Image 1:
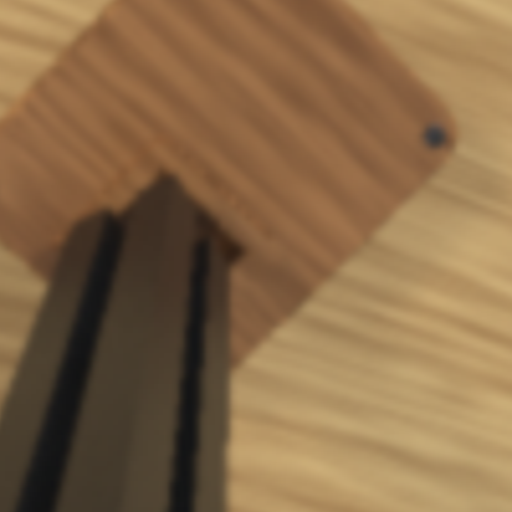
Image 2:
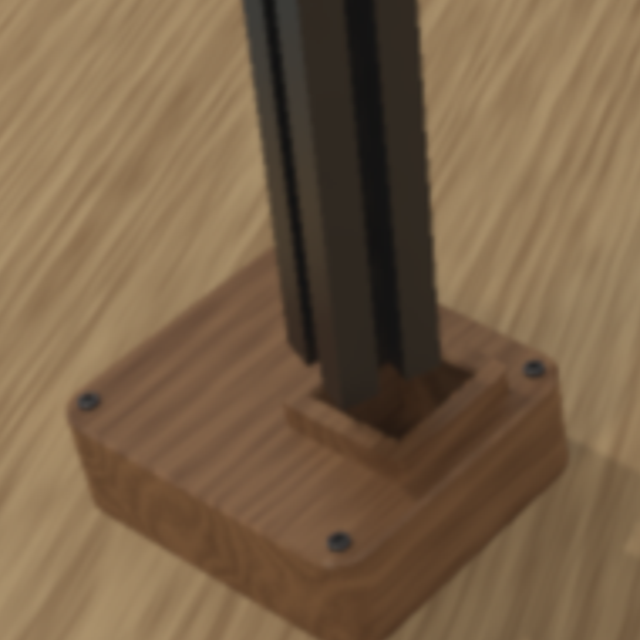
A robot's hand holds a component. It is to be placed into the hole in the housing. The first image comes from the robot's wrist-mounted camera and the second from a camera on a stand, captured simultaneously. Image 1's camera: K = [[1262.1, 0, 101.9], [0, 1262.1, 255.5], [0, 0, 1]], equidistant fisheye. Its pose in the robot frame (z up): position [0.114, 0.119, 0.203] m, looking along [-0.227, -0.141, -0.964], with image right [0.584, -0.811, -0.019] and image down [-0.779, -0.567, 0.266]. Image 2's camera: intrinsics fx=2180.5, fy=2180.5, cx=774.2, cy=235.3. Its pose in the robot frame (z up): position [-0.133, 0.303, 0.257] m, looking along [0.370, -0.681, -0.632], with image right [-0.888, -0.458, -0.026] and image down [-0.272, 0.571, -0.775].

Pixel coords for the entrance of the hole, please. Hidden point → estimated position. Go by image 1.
(164, 255)
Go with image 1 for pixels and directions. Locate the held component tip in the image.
(151, 248)
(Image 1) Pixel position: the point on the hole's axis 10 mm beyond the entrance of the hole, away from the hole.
(165, 270)
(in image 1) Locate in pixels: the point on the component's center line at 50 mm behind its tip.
(128, 373)
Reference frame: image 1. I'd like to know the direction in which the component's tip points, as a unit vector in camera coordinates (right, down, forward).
[0.10, -0.34, 0.94]
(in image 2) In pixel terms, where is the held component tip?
(364, 353)
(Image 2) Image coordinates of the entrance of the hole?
(394, 383)
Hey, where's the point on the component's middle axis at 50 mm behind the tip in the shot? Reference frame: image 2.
(343, 141)
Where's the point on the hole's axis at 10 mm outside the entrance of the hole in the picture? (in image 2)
(387, 342)
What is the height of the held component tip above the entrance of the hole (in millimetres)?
10.2 mm
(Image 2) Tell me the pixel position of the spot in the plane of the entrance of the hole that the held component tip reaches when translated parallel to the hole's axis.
(372, 395)
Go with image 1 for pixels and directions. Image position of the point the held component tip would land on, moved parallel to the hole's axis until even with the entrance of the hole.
(150, 233)
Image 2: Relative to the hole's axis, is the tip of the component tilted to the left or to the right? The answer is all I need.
Left
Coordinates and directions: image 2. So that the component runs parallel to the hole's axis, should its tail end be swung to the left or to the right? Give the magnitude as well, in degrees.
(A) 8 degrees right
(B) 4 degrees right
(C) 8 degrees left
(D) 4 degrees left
D
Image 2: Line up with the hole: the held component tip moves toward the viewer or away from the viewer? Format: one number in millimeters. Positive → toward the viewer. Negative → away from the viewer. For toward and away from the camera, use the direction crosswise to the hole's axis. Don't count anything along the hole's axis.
-2.1
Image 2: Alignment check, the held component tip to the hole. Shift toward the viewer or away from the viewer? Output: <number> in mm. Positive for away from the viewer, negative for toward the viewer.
2.1
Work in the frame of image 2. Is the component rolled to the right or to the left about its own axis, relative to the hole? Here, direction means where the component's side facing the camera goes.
Left
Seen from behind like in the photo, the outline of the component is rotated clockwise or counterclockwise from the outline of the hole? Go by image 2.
clockwise
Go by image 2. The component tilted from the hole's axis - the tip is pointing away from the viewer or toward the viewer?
Away
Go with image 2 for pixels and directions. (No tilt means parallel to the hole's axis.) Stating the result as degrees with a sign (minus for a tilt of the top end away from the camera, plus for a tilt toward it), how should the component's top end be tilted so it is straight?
-5°
